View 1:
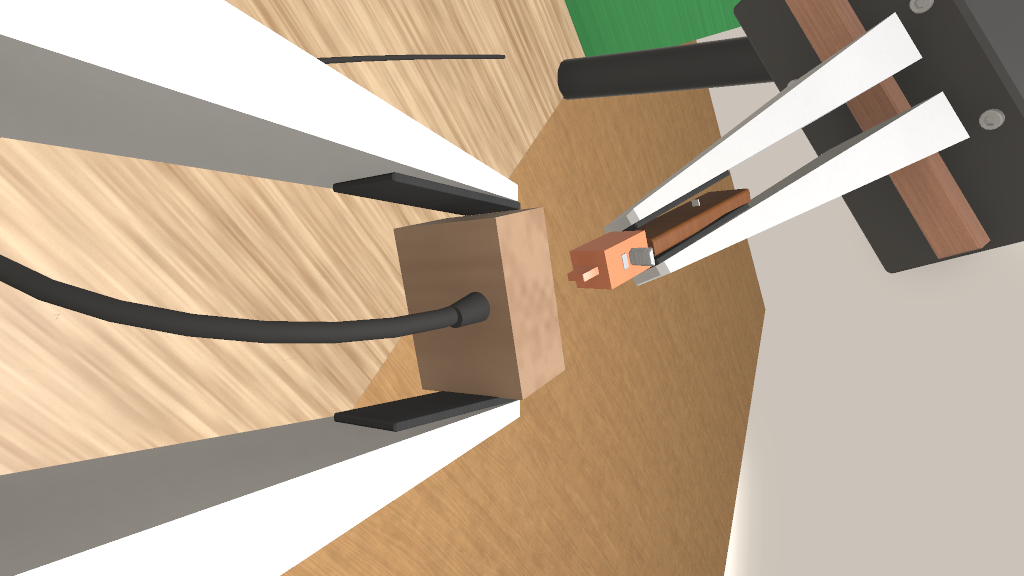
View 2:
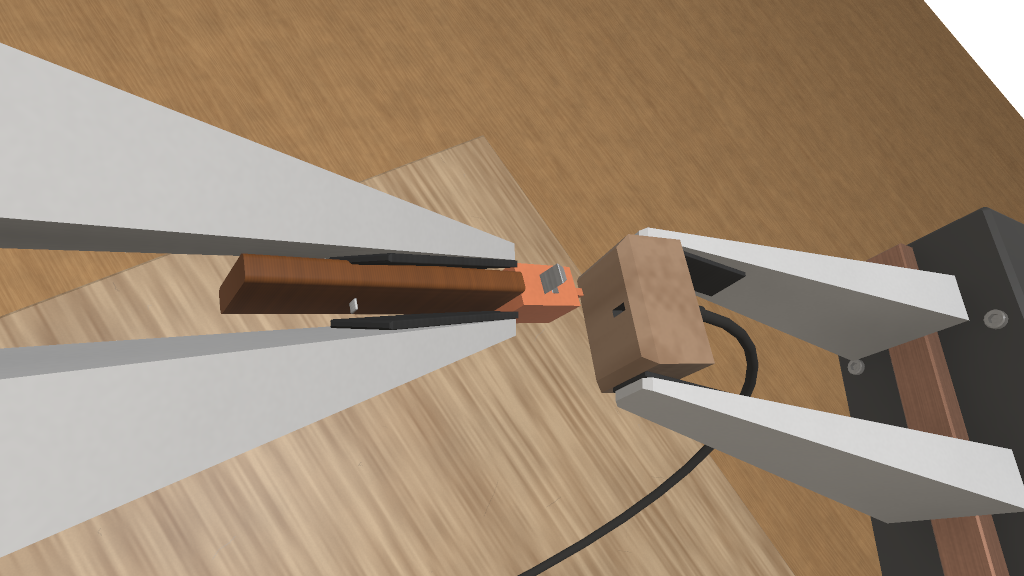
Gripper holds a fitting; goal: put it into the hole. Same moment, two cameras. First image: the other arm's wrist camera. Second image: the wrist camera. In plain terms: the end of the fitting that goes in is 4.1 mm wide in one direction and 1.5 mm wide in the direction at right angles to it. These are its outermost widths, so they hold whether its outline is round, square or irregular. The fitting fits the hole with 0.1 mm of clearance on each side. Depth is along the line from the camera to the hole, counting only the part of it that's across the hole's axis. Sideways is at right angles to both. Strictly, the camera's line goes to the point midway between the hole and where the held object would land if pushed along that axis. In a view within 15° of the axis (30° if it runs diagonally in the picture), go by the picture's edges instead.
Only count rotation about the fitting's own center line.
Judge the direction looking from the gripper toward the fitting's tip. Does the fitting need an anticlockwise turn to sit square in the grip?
No

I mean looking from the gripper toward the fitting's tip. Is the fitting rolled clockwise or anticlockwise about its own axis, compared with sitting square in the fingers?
Anticlockwise
